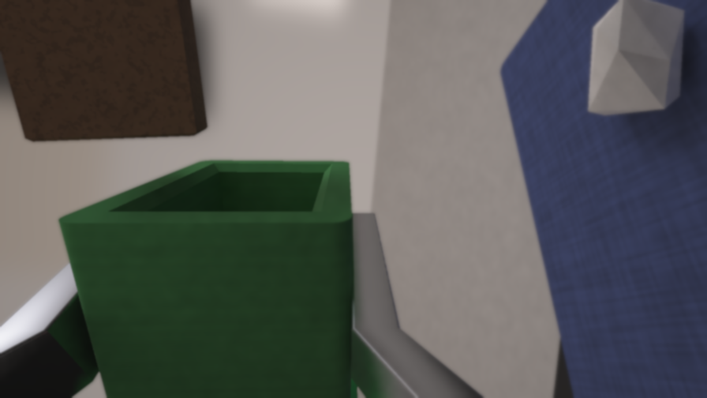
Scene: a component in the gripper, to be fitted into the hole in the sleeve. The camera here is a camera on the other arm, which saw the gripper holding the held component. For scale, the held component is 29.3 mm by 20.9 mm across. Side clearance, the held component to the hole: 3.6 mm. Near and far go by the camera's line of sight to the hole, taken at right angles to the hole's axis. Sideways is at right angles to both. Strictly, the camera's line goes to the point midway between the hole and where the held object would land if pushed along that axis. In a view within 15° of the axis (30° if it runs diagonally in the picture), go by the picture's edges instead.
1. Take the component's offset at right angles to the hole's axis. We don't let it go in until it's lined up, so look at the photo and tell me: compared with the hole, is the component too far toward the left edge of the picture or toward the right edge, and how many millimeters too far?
Toward the left edge, 19 mm

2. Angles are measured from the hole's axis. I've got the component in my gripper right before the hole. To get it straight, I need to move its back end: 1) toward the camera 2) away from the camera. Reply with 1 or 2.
1
